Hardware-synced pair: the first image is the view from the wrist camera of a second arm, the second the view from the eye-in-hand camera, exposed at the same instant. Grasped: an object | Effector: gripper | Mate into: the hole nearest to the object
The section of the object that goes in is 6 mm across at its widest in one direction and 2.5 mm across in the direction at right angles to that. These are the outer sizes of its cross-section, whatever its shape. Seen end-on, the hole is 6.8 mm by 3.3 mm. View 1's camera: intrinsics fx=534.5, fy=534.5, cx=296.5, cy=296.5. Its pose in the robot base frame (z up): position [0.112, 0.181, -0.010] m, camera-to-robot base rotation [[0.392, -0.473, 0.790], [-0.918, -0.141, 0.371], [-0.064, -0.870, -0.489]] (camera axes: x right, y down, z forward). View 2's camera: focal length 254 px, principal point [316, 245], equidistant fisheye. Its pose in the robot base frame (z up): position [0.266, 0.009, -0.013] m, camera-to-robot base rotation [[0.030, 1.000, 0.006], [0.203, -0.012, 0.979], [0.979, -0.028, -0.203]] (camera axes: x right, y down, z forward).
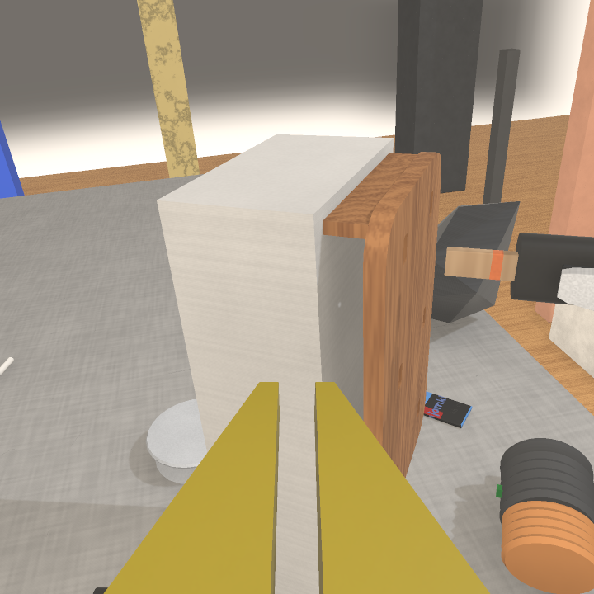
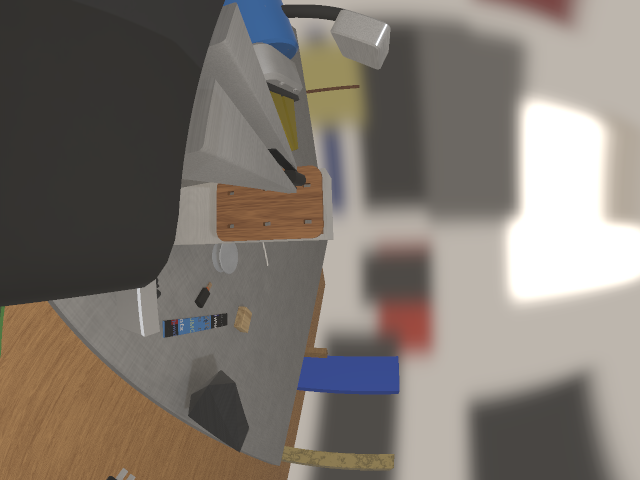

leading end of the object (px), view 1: [445, 261]
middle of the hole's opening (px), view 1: [405, 249]
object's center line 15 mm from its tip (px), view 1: [520, 266]
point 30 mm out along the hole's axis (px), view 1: [555, 265]
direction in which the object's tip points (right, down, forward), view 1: [-0.96, -0.10, 0.25]
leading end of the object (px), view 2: [301, 182]
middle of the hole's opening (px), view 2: [306, 185]
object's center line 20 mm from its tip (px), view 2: [294, 179]
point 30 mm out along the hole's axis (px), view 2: [296, 175]
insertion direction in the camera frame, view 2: [0.20, -0.01, 0.98]
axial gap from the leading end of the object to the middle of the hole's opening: 9 mm
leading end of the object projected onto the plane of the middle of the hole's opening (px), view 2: [304, 184]
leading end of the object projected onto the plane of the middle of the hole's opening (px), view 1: [404, 256]

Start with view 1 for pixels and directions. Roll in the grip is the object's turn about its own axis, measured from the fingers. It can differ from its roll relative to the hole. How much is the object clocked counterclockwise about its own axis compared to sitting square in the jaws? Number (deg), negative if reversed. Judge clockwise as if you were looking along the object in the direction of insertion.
0

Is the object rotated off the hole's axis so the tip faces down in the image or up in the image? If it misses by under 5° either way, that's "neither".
neither

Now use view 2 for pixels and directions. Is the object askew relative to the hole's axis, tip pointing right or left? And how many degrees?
right, 1°
